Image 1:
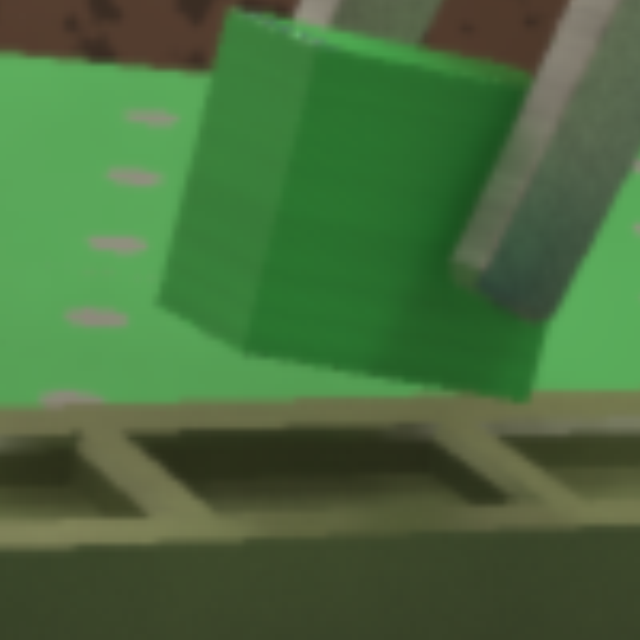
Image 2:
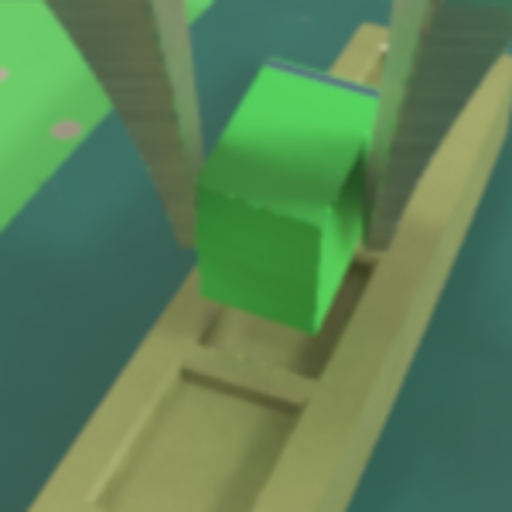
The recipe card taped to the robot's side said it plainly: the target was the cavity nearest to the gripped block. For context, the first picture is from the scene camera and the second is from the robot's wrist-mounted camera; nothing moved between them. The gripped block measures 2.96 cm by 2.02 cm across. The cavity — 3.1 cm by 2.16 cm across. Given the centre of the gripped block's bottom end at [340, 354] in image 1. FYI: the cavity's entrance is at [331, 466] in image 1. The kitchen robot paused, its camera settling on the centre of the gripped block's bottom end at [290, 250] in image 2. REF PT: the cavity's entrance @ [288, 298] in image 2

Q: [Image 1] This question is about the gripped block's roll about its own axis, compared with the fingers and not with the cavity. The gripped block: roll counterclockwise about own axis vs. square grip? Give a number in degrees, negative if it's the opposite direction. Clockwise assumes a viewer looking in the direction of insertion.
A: -21
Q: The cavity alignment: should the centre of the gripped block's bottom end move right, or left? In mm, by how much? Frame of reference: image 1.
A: right, 0.3 mm
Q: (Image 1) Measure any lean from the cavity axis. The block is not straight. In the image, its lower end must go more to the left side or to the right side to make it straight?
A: right
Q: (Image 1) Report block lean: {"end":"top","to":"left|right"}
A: {"end":"top","to":"right"}
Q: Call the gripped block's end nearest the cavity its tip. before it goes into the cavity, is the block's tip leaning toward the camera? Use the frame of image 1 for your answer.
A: yes
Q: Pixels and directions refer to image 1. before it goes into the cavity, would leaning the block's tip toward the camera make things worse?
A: yes
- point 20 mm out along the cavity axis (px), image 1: [353, 260]
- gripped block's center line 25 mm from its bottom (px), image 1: [405, 92]
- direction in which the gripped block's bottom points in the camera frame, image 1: [-0.23, 0.96, 0.14]
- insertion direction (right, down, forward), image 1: [-0.07, 0.96, 0.27]
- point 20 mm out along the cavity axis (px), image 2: [290, 210]
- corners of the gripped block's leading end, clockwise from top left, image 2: [268, 172], [374, 206], [314, 336], [200, 297]
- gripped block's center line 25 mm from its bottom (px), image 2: [293, 151]
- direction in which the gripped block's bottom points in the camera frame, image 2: [-0.01, 0.62, 0.79]
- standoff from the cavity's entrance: 11.0 mm
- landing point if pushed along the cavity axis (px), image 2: [289, 296]
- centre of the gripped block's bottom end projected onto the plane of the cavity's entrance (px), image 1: [328, 466]
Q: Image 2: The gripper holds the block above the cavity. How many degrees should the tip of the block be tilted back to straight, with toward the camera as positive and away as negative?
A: +11°
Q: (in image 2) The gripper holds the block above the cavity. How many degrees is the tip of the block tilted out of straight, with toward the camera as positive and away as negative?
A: -11°
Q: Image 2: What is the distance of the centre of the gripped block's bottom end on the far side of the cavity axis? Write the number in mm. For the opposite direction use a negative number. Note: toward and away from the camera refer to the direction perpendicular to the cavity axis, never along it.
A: +0.3
